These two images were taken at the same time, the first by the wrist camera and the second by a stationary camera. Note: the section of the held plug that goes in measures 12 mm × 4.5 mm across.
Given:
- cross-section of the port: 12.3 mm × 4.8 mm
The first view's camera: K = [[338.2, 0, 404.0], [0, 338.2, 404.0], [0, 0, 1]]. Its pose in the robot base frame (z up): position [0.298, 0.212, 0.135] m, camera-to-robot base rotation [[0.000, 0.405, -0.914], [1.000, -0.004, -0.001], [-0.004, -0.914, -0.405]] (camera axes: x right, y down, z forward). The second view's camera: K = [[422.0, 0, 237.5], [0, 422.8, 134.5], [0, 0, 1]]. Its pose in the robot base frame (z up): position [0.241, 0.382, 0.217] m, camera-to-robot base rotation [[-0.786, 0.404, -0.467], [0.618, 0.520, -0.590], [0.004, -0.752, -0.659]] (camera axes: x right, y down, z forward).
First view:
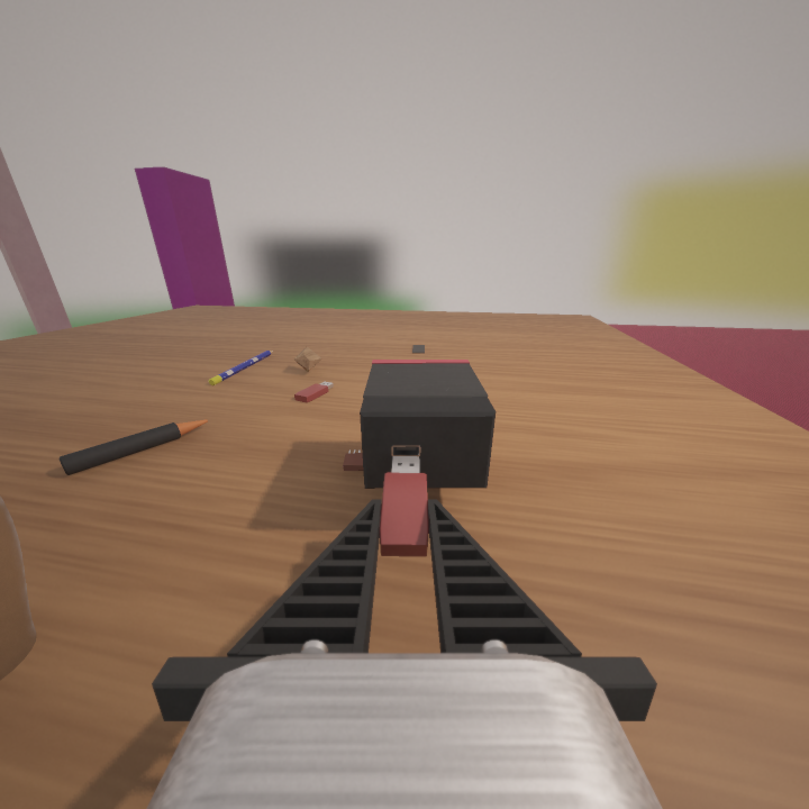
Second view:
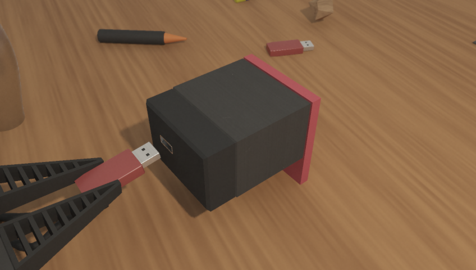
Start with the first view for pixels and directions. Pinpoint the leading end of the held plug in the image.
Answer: (406, 459)
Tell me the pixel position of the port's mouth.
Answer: (406, 451)
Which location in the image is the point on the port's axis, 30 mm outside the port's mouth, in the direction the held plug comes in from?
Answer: (406, 491)
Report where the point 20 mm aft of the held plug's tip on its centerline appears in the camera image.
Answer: (405, 492)
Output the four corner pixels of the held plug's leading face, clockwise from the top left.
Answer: (392, 455), (419, 456), (419, 463), (392, 463)
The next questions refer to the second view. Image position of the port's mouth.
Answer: (166, 144)
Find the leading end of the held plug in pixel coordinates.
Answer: (155, 149)
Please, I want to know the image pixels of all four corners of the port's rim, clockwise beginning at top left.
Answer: (160, 135), (171, 147), (172, 153), (161, 141)
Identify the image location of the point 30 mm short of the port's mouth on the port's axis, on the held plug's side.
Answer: (119, 166)
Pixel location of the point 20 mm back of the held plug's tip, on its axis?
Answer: (124, 167)
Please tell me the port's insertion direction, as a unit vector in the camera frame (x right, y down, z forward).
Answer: [0.79, -0.40, 0.47]
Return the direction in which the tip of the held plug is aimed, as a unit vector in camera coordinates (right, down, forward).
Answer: [0.79, -0.50, 0.36]
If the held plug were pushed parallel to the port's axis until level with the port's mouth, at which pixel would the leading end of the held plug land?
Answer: (166, 144)
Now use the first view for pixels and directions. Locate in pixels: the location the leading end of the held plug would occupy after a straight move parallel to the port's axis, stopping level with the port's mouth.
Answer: (405, 451)
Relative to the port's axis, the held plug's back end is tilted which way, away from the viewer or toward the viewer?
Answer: away
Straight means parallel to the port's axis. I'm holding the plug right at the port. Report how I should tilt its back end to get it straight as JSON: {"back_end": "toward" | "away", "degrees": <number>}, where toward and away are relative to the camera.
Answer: {"back_end": "toward", "degrees": 8}
